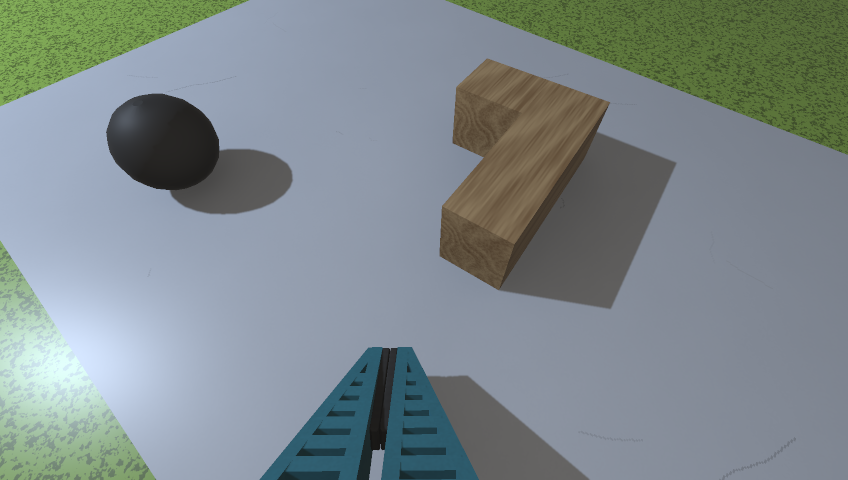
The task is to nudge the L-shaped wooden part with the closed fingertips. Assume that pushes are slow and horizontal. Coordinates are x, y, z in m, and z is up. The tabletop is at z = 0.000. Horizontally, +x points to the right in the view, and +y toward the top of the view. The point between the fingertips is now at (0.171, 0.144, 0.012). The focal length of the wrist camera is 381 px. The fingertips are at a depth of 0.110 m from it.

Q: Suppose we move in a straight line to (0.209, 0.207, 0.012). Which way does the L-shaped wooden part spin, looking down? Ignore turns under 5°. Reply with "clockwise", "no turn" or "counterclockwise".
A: no turn

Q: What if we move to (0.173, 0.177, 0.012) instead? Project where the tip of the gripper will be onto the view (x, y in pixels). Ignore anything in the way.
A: (402, 257)

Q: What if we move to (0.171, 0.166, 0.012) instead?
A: (393, 288)

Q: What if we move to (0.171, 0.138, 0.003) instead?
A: (392, 384)
